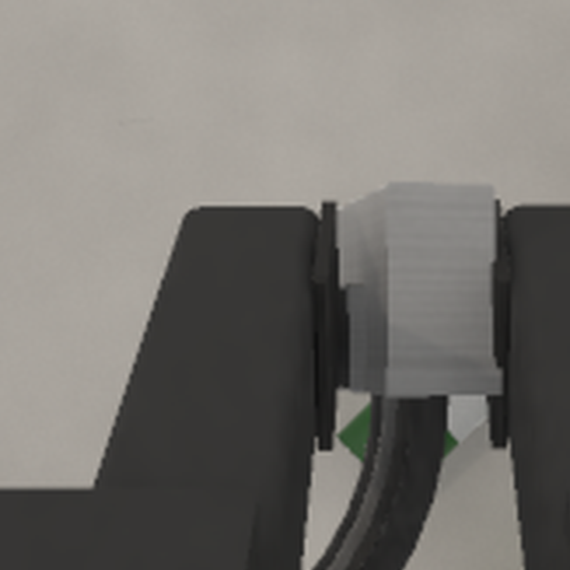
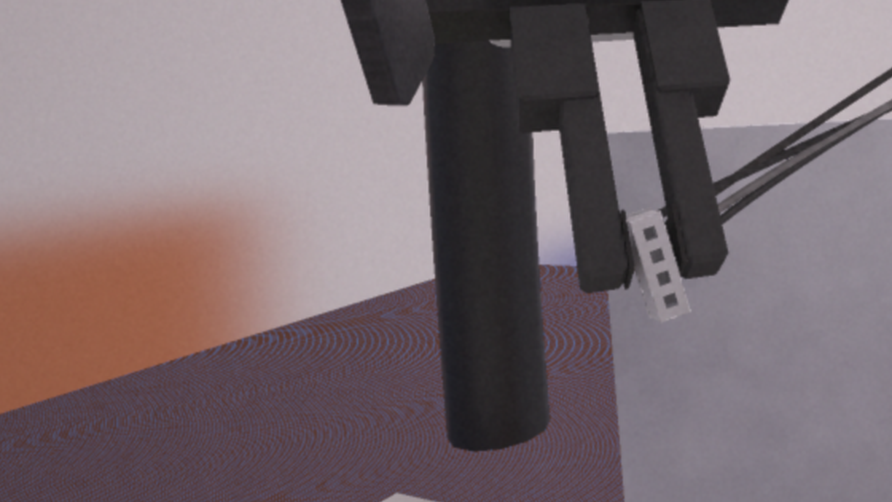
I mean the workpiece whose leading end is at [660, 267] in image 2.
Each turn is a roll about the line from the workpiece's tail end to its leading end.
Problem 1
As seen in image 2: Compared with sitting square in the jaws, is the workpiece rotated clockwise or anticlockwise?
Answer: Anticlockwise
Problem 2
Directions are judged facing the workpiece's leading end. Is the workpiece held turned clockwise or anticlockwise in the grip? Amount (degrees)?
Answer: Anticlockwise, 11°
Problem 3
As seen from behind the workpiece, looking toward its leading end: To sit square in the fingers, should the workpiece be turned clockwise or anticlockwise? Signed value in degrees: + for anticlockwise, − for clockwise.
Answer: 11
